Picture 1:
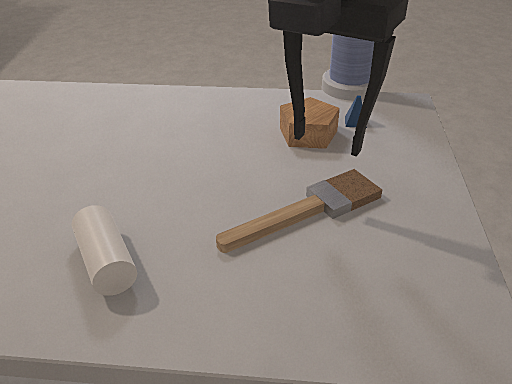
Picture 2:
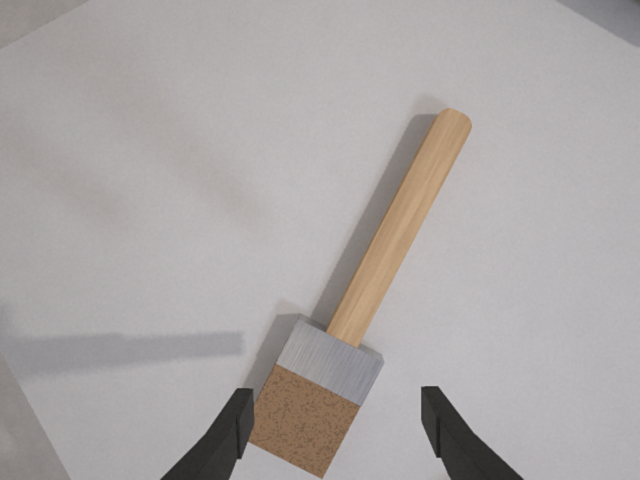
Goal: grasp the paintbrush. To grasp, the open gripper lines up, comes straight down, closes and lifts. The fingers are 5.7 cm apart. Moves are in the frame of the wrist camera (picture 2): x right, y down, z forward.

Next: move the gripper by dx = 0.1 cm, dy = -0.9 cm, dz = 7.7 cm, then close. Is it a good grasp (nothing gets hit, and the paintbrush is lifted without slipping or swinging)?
Yes.
